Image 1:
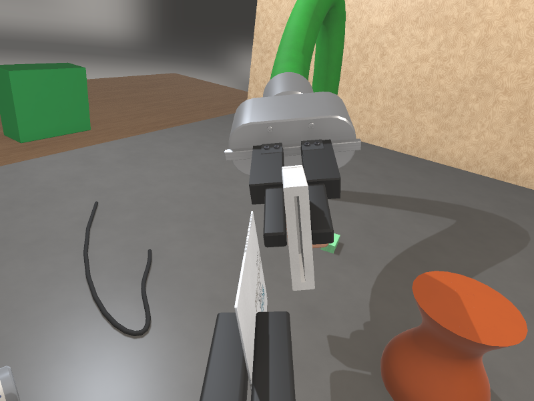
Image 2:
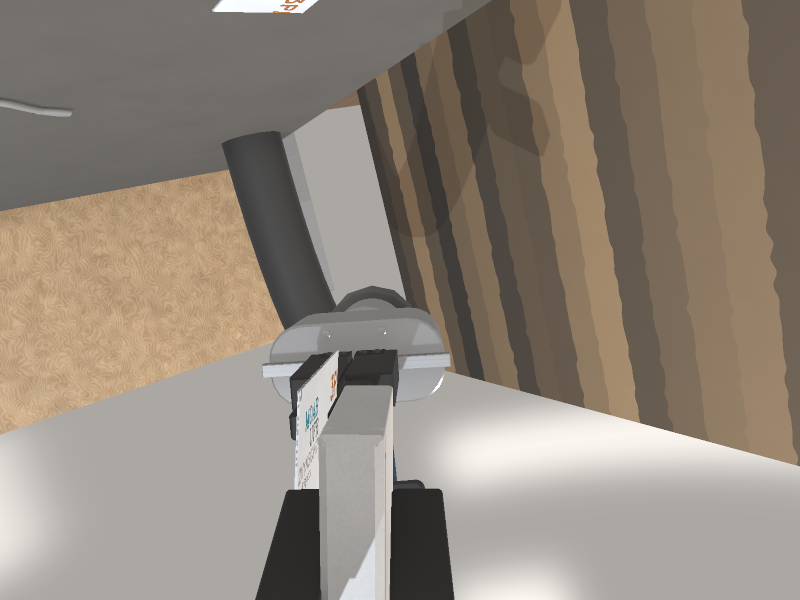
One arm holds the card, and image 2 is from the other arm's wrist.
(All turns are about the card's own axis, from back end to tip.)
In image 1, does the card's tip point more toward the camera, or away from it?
away
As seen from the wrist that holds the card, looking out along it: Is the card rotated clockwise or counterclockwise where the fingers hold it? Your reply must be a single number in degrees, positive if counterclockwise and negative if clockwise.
+6
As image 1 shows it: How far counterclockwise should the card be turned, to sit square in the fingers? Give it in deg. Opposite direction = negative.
-6
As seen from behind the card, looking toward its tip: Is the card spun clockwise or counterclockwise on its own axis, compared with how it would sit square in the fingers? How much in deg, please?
counterclockwise, 6°
